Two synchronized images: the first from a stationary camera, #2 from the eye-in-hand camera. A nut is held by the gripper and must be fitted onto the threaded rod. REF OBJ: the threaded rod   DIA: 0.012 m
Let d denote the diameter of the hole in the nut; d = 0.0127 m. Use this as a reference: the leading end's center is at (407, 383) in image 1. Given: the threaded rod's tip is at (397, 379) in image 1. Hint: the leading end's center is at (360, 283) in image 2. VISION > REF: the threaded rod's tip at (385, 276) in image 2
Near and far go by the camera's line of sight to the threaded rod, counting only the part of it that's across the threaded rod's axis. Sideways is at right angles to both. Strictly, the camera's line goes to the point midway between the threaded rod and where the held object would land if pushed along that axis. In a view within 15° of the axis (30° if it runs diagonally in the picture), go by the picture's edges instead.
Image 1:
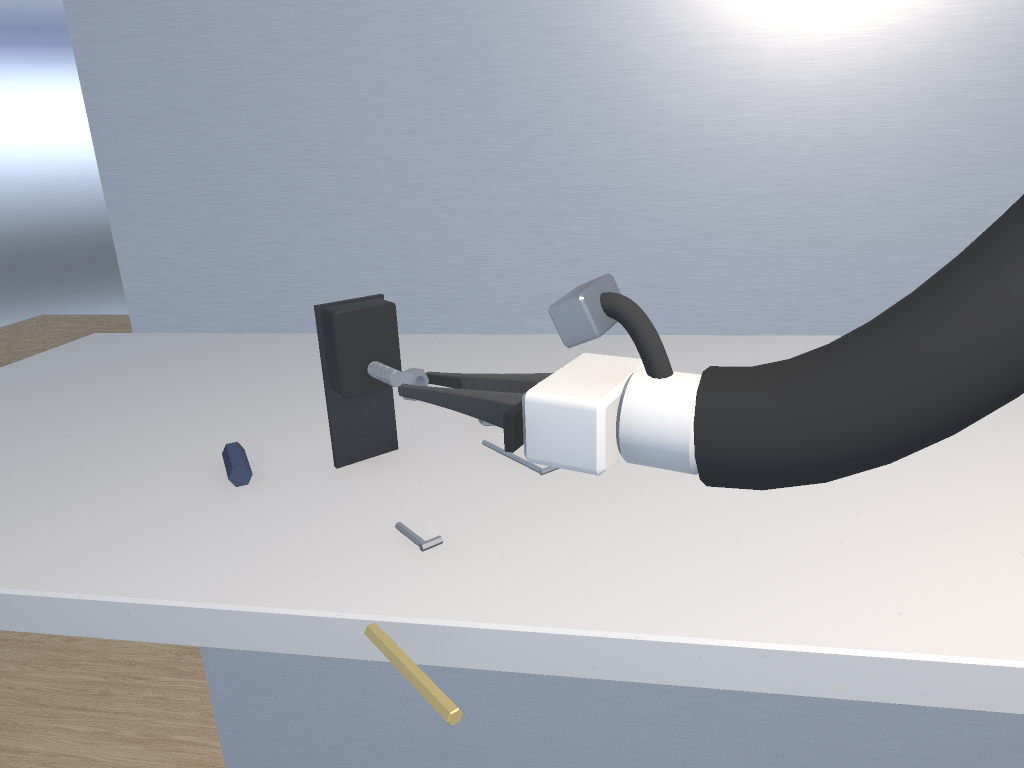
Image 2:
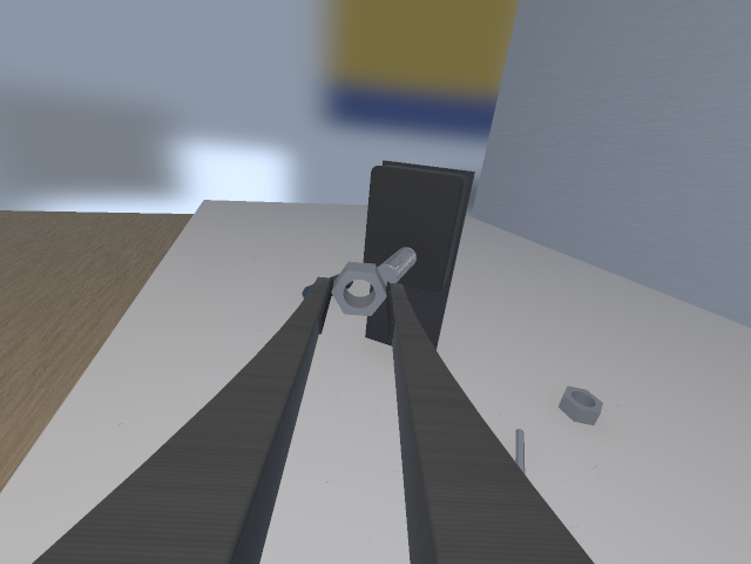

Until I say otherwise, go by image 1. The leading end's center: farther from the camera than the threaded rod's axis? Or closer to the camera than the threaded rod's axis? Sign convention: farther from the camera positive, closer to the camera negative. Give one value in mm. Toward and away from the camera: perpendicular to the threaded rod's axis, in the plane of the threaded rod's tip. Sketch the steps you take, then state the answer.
Image 1: leading end at (407, 383), threaded rod at (397, 379)
Image 2: leading end at (360, 283), threaded rod at (385, 276)
Let g be the gap along the axis, d the offset away from image 1's camera, and s the offset downward in image 1
s ≈ -0.1 mm
In image 1 it looks 7.1 mm out along the axis: 0.54 g + 0.84 d = 7.1
In image 2 it looks -5.1 mm across the axis (down is positive): 1.0 d + 0.05 s = -5.1
Solving: g = 21.1 mm, d = -5.1 mm
Answer: -5.1
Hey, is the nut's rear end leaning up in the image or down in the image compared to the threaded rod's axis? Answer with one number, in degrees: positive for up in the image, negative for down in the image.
13
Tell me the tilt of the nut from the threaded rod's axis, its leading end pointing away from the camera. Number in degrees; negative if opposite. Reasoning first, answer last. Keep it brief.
If it were straight, the nut would be seen about 34° from end-on
It's seen about 54° from end-on
Its rear end leans 54 - 34 = 20° farther from the camera, so its leading end points closer to the camera
Answer: -20
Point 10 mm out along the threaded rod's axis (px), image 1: (404, 382)
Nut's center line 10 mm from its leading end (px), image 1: (419, 385)
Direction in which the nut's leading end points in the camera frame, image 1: [-0.88, -0.12, 0.46]
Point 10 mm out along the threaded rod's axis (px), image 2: (378, 283)
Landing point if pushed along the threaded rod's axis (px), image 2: (378, 268)
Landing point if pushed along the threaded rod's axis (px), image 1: (392, 376)
